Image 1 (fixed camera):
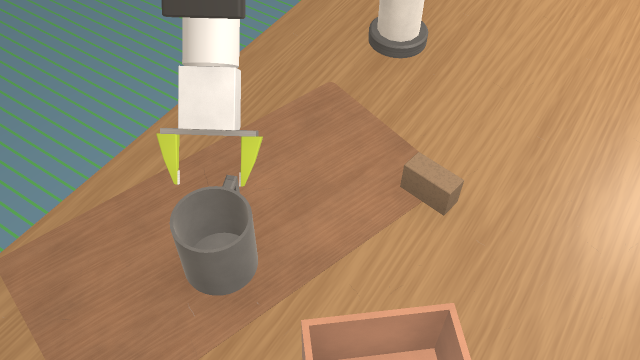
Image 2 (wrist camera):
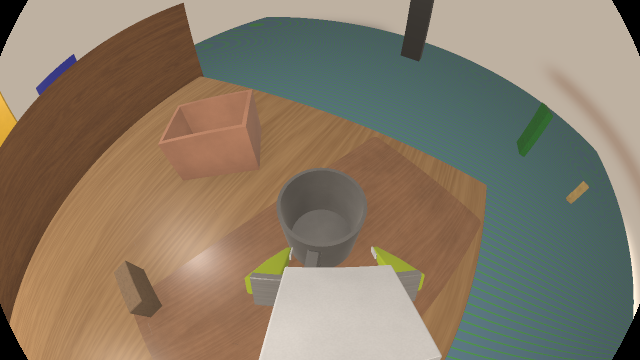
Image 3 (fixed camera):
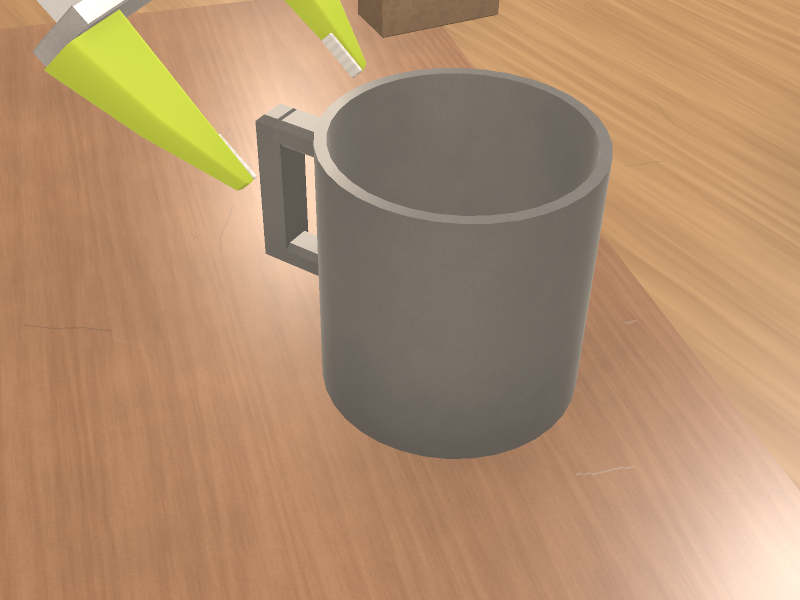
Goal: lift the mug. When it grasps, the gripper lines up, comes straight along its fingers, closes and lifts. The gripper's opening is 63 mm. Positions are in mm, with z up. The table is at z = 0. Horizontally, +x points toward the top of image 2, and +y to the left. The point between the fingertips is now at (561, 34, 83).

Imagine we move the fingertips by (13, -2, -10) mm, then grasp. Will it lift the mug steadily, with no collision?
No
